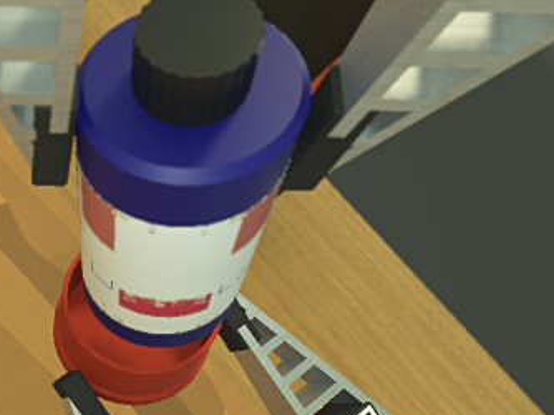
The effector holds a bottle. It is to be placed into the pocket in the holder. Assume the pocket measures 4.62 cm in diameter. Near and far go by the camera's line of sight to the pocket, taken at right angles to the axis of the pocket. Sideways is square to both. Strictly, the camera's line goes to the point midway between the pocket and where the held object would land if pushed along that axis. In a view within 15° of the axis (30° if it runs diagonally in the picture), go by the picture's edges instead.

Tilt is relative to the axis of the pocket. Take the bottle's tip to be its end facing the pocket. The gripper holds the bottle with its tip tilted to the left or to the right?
The tip is tilted to the right.
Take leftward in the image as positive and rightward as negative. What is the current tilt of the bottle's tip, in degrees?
-6°
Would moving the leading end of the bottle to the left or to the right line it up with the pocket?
left
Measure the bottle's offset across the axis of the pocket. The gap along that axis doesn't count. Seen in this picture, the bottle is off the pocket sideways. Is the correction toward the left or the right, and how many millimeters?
Toward the left, 2.4 mm
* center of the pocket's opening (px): [143, 297]
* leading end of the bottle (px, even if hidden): [158, 281]
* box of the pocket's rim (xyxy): [67, 232, 218, 368]
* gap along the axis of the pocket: 11.6 mm
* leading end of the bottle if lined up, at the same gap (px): [149, 279]
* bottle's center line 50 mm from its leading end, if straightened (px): [202, 175]
